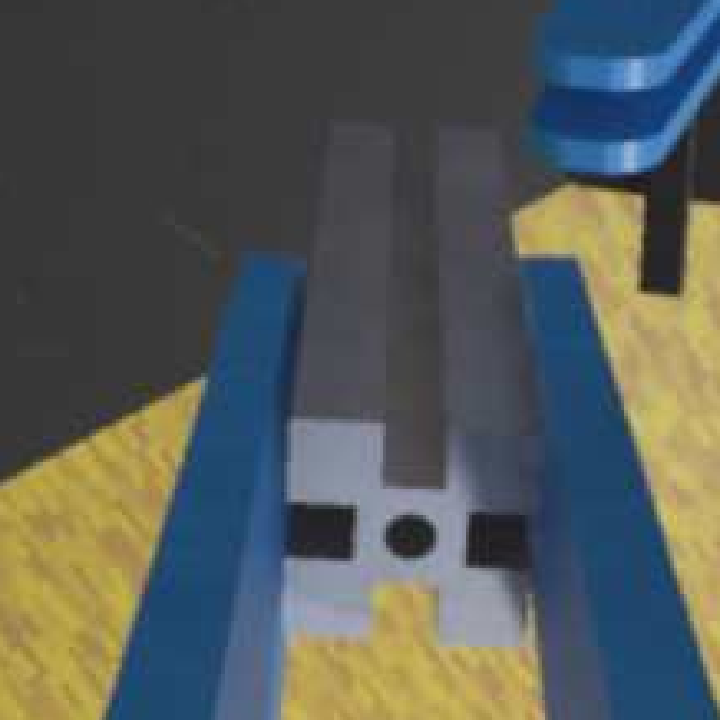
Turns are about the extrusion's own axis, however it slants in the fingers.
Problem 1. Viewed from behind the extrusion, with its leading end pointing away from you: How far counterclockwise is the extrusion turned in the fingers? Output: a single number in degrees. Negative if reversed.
-4
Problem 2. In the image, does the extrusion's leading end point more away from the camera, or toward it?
away
